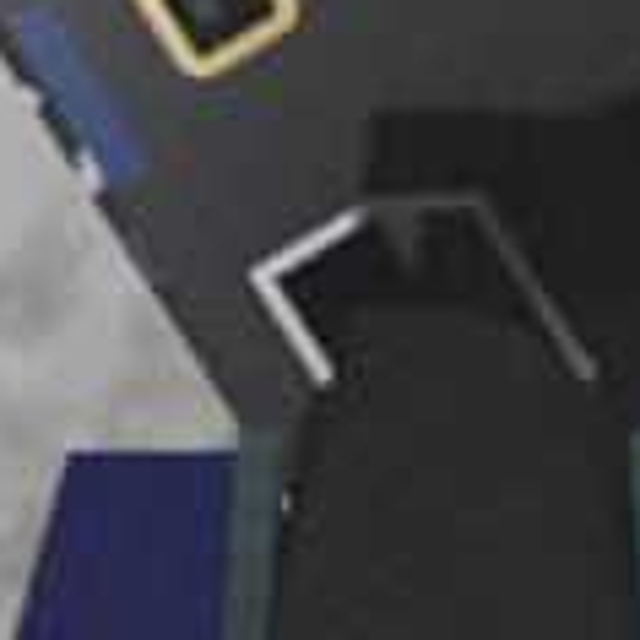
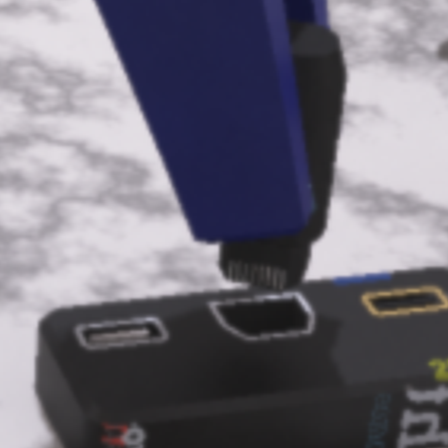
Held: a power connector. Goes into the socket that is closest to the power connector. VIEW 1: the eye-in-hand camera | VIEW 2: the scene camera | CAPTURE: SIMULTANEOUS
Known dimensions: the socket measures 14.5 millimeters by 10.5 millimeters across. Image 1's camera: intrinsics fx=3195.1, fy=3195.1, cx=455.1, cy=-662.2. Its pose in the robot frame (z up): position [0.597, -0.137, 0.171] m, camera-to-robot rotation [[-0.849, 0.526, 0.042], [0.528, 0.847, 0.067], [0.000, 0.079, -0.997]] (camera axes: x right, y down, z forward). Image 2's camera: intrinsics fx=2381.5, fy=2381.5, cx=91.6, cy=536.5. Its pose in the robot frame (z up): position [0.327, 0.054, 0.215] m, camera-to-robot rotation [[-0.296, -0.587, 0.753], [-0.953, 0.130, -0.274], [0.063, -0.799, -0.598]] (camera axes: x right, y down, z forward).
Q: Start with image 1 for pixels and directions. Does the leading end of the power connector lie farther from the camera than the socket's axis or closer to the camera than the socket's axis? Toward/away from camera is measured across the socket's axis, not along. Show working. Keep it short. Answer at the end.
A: Image 1: tip at (455, 446), socket at (435, 342)
Image 2: tip at (261, 271), socket at (266, 317)
Let g be the gap along the axis, d the offset away from image 1's camera, and s the offset to the right in image 1
s ≈ 1.0 mm
In image 1 it looks 4.7 mm out along the axis: 0.37 g + 0.93 d - 0.01 s = 4.7
In image 2 it looks 7.1 mm out along the axis: 0.86 g + 0.07 d - 0.51 s = 7.1
Solving: g = 8.7 mm, d = 1.6 mm
Final answer: farther
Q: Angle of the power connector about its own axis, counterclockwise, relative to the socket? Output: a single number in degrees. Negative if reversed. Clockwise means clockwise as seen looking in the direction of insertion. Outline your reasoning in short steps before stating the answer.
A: Across its tip, its midline runs from (351, 446) to (559, 446)
Matched to the socket, that would run from (367, 499) to (543, 393)
So it's rolled about 32° clockwise
Final answer: -32
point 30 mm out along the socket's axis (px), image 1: (431, 628)
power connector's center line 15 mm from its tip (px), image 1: (455, 594)
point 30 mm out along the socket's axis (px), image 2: (287, 152)
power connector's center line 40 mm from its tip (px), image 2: (289, 41)
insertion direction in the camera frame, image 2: [-0.06, 0.80, 0.60]
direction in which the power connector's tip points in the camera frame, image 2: [-0.06, 0.80, 0.60]
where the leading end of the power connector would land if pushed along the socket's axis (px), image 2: (255, 318)
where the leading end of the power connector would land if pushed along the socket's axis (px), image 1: (455, 373)
